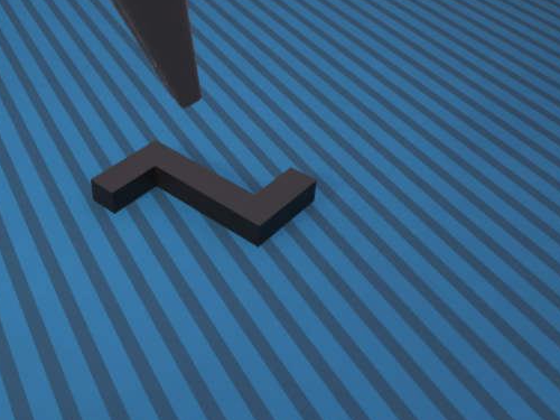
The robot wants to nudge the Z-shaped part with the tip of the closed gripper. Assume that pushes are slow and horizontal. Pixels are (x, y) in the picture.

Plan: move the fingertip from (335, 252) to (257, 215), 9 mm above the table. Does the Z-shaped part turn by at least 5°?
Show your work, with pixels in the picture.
In the picture, it goes mostly left.
The center of mass is at (203, 190).
The push's line passes through the center of mass.
Pushing left, through the center of mass, slides it with almost no turn.
Answer: No
